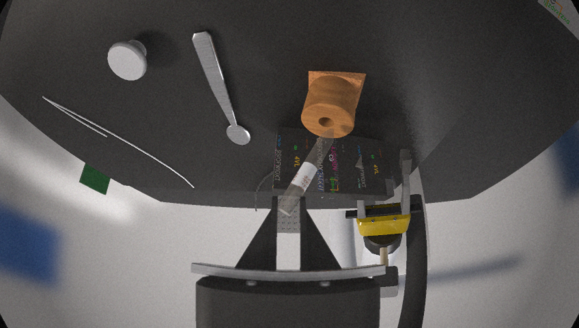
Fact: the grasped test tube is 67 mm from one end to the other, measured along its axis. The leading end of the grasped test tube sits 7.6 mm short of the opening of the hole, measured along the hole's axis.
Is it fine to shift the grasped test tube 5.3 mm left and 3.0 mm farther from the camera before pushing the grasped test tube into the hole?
No. Tilt the grasped test tube's rear end 16° right, pivoting on its tip. Then make that move, and push it straight in.
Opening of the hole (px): [326, 122]
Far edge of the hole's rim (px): [325, 127]
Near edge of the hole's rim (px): [326, 117]
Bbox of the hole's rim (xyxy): [318, 117, 334, 127]
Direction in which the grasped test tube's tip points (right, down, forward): [0.51, -0.78, 0.35]
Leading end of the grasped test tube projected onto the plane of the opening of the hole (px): [333, 121]
